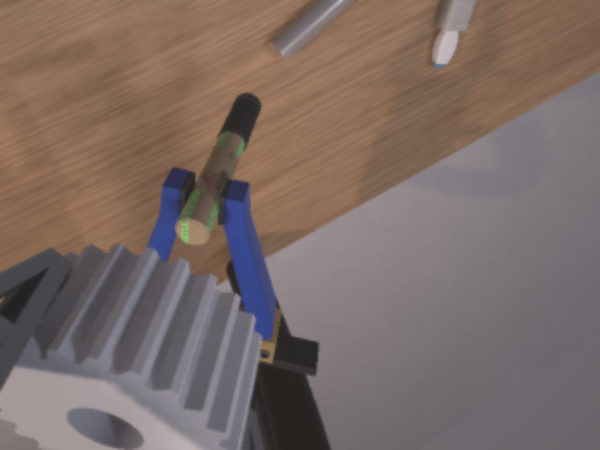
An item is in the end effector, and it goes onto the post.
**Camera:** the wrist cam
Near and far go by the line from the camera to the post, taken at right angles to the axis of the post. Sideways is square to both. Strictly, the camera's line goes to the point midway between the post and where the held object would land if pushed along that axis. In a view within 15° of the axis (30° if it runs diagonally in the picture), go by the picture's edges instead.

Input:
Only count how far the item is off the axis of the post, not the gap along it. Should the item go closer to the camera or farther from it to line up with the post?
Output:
Farther
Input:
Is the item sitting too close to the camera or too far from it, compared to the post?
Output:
Too close
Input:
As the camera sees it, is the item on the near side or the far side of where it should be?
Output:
the near side
